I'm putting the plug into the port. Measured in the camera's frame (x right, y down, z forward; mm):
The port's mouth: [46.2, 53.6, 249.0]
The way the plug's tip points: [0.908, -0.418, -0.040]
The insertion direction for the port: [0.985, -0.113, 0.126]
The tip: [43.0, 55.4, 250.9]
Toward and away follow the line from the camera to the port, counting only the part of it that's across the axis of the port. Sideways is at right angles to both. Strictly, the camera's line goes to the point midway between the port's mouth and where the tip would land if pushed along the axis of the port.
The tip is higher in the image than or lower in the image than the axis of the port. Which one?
Lower

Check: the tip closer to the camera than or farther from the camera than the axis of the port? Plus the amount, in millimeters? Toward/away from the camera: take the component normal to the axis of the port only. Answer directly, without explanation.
Farther, 3 mm

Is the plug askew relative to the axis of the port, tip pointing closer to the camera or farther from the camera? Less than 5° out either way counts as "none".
Closer

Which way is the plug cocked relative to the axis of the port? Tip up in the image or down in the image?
Up
